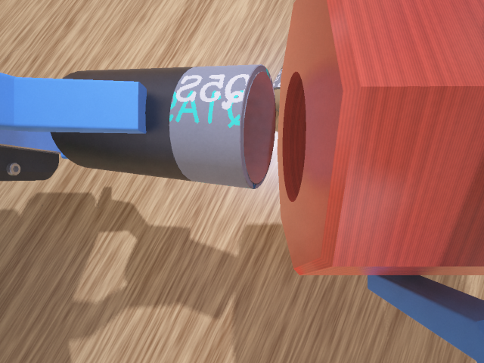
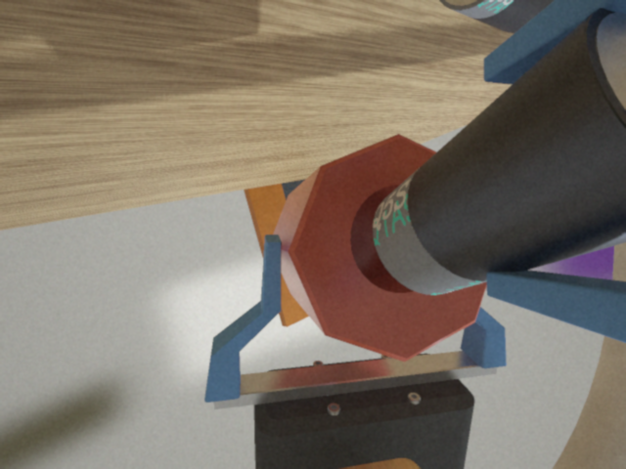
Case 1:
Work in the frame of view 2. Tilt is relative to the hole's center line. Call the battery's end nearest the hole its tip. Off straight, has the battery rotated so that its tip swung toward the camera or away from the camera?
Toward the camera
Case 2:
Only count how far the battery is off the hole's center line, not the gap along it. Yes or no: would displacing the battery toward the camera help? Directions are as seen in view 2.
Yes
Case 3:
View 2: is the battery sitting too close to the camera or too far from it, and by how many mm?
too far from the camera, 3 mm
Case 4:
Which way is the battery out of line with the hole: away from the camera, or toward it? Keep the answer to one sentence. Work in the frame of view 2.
It is out of line away from the camera.
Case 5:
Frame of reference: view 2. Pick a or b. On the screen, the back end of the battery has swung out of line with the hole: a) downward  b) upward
b
